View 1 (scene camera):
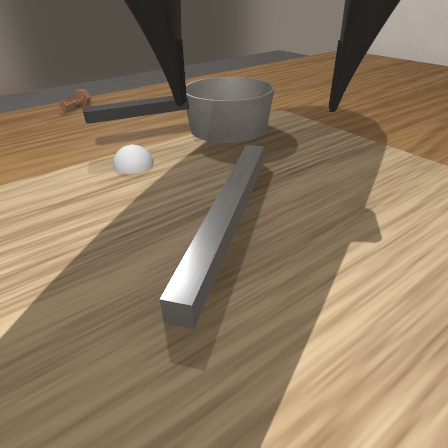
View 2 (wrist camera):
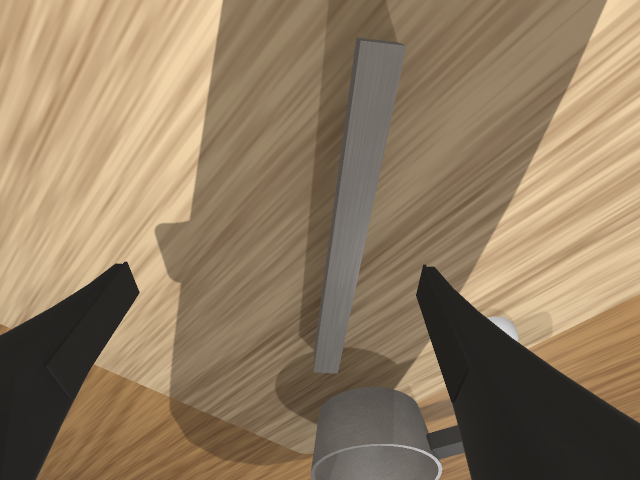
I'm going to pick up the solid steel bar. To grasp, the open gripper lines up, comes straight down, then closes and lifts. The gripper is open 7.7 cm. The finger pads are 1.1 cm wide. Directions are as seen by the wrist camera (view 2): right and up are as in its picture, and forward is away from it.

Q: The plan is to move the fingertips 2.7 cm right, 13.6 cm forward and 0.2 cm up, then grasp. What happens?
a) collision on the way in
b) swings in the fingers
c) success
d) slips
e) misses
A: c
